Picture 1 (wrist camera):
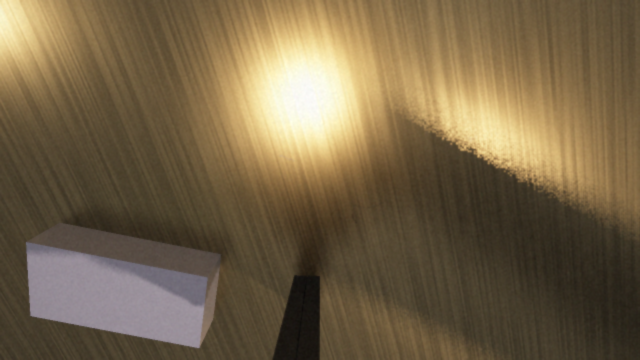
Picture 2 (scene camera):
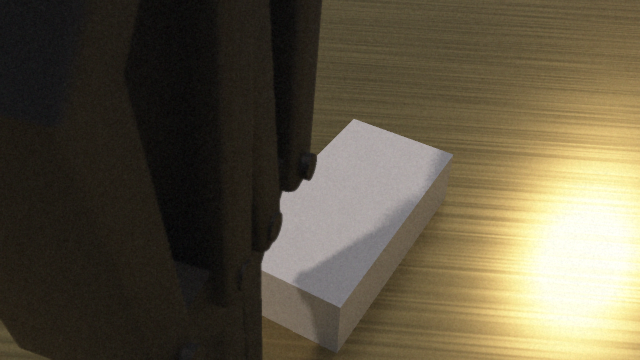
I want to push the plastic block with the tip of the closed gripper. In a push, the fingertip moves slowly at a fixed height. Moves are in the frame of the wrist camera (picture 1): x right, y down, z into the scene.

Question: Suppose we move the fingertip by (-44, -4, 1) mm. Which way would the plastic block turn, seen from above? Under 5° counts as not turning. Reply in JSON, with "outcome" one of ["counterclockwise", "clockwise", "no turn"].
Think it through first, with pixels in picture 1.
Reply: The push goes from (307, 295) to (201, 285).
In picture 1, it goes mostly left.
The center of mass is at (128, 284). Projected to the push's height, it's at (133, 279).
The push's line passes through the center of mass.
Pushing left, through the center of mass, slides it with almost no turn.
Answer: {"outcome": "no turn"}
